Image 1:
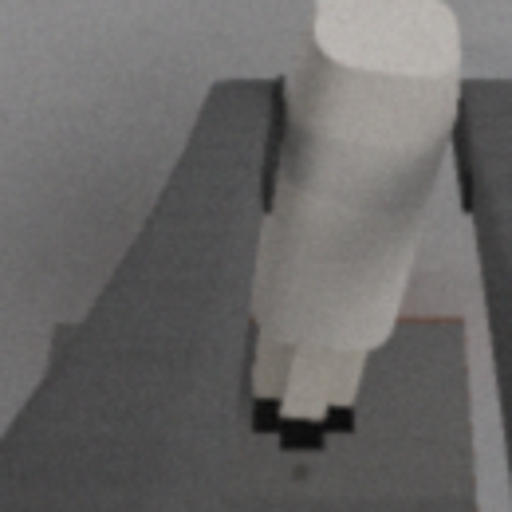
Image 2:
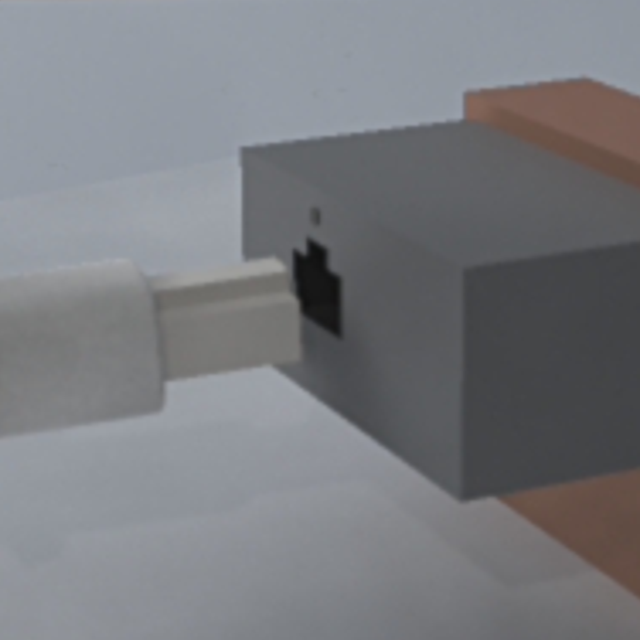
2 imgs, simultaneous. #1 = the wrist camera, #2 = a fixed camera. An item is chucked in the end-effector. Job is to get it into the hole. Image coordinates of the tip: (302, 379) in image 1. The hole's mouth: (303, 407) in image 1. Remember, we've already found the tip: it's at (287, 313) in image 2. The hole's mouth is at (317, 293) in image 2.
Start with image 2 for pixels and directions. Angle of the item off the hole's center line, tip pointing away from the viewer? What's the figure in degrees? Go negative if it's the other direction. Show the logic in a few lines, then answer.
If it were straight, the item would be seen about 67° from end-on
It's seen about 78° from end-on
Its rear end leans 78 - 67 = 11° away from the viewer, so its tip points toward the viewer
Answer: -11
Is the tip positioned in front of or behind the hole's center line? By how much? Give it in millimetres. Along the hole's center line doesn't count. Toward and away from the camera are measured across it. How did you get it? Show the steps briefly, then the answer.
Image 2: tip at (287, 313), hole at (317, 293)
Image 1: tip at (302, 379), hole at (303, 407)
Let g be the gap along the axis, d the offset away from image 2's camera, and s the offset downward in image 2
s ≈ 1.5 mm
In image 2 it looks 3.4 mm out along the axis: 0.91 g + 0.41 d = 3.4
In image 1 it looks 0.2 mm across the axis (right is positive): 0.97 d - 0.25 s = 0.2
Solving: g = 3.5 mm, d = 0.6 mm
Answer: 0.6 mm behind
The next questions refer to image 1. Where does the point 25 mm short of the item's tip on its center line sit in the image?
(337, 236)
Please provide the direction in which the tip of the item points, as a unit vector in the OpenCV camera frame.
[-0.16, 0.77, 0.61]
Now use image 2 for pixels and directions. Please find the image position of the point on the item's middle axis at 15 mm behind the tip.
(148, 334)
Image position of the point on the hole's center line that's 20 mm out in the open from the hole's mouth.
(140, 320)
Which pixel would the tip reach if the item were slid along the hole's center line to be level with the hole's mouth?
(317, 308)
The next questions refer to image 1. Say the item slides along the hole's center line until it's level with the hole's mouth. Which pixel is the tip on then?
(303, 395)
